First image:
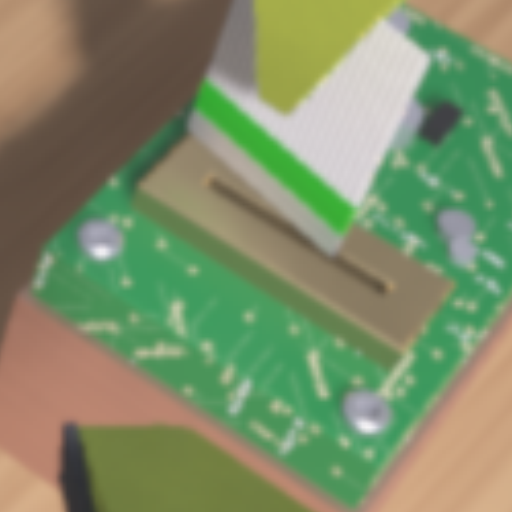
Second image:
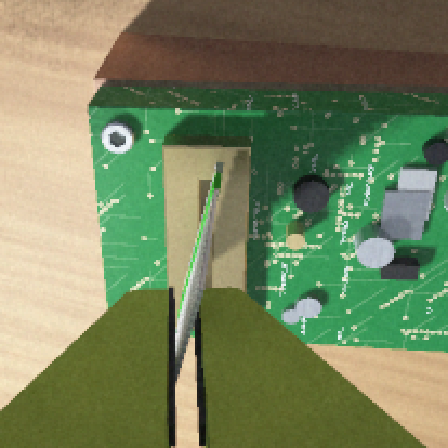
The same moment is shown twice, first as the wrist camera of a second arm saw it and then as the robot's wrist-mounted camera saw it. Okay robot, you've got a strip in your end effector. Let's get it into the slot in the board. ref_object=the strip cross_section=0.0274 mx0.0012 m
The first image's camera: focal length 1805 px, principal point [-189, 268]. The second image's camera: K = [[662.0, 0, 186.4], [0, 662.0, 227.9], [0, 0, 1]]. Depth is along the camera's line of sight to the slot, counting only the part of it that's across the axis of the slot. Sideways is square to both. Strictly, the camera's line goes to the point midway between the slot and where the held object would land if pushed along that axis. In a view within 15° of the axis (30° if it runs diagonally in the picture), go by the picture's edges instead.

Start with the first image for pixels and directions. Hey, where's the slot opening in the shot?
[295, 232]
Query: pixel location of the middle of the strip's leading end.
[260, 189]
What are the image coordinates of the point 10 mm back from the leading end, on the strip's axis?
[280, 139]
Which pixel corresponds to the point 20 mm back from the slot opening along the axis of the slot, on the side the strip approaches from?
[340, 132]
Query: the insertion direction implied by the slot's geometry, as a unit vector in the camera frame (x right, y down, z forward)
[-0.08, 0.62, 0.78]
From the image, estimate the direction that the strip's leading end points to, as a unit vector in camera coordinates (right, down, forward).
[-0.08, 0.62, 0.78]
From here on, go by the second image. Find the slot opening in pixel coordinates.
[206, 247]
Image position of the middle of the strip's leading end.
[202, 228]
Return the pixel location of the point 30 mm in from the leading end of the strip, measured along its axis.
[183, 336]
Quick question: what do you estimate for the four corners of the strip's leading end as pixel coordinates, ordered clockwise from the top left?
[217, 161], [223, 162], [189, 287], [183, 286]
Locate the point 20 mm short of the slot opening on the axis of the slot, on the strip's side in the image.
[195, 312]
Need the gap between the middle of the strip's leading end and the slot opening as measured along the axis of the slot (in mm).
3.9 mm
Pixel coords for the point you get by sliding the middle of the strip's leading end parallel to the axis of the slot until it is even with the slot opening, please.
[204, 217]
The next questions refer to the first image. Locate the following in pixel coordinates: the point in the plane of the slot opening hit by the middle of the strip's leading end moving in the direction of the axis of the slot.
[252, 207]
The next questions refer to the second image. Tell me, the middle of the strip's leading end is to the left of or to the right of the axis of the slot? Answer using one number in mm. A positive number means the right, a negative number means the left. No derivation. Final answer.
-1.2
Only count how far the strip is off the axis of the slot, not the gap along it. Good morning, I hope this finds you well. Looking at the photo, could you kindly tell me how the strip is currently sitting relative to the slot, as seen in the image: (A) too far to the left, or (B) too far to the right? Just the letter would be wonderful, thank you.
A
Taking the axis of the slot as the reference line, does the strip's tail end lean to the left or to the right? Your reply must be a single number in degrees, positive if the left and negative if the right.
0
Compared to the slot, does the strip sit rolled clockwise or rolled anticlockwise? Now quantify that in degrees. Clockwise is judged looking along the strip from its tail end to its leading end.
clockwise, 13°
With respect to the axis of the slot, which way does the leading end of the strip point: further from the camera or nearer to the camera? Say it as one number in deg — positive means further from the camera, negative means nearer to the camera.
0
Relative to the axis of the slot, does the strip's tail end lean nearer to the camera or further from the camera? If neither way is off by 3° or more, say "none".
none
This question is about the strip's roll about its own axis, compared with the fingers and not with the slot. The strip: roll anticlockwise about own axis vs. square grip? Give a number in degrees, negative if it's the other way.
-13
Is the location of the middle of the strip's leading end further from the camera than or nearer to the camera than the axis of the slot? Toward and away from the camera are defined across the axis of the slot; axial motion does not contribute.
nearer
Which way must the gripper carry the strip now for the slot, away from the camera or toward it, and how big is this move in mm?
Away from the camera, 6.6 mm.
